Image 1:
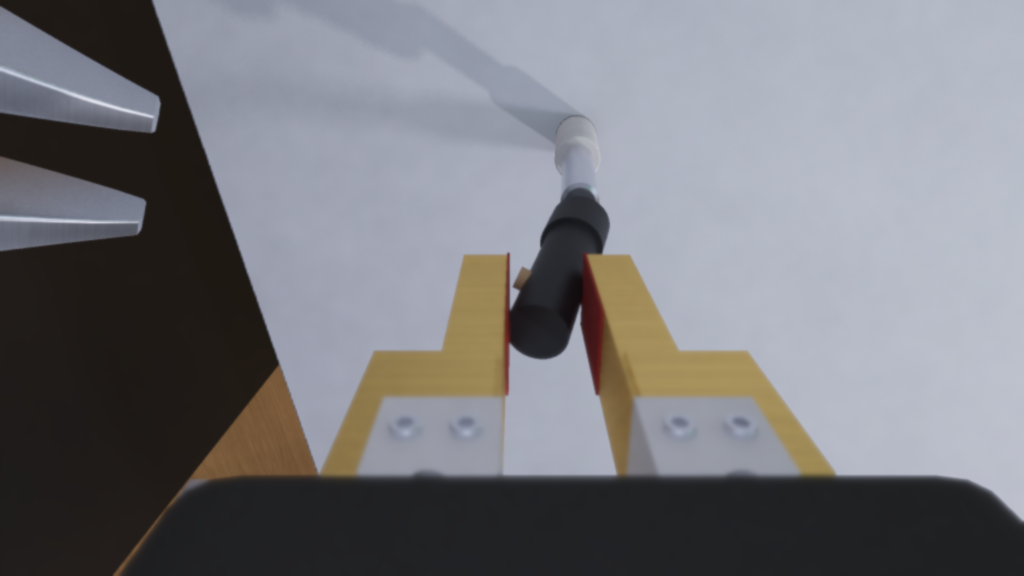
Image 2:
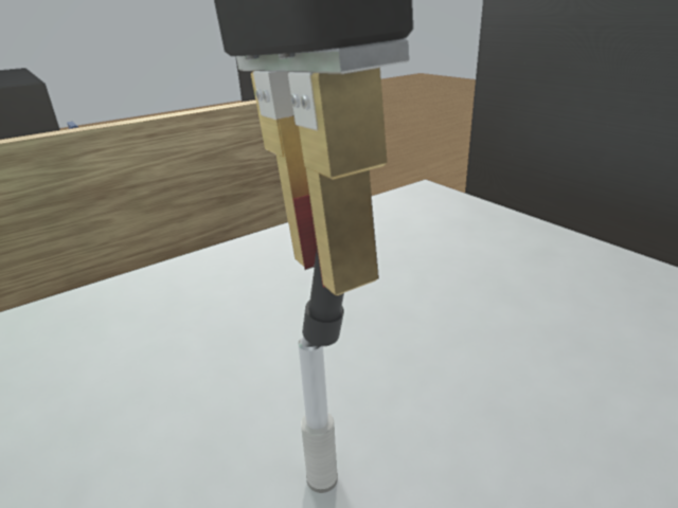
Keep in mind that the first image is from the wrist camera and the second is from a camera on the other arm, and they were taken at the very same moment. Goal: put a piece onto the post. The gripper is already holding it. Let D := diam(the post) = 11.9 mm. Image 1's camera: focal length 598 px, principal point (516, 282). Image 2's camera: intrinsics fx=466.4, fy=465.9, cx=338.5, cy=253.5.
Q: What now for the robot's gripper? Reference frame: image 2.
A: Swing the piece's back end 10 degrees left and 7 degrees to the far side, pivoting on its leading end. Move the piece 5.3 mm left and 2.5 mm to the near side. Then guide it straight on.
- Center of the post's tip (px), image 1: (580, 202)
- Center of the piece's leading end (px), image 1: (580, 223)
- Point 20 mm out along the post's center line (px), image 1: (581, 225)
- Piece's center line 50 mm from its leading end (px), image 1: (543, 314)
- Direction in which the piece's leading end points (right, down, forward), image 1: [0.26, -0.51, 0.82]
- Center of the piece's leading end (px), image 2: (320, 333)
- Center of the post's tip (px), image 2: (310, 340)
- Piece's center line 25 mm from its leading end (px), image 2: (327, 292)
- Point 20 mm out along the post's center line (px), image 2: (307, 305)
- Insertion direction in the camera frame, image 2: [0.04, 0.88, 0.47]
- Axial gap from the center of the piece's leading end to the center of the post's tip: 2.0 mm
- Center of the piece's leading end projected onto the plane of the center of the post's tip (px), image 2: (321, 336)
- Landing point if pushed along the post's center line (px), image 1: (580, 221)
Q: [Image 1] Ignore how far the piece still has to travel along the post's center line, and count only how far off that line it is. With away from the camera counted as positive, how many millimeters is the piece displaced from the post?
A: 5.8 mm
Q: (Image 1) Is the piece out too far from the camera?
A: Yes
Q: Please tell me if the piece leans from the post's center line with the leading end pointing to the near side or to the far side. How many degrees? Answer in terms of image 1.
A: Near side, 5 degrees
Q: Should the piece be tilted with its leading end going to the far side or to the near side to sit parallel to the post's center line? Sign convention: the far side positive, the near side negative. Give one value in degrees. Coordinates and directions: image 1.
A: +5
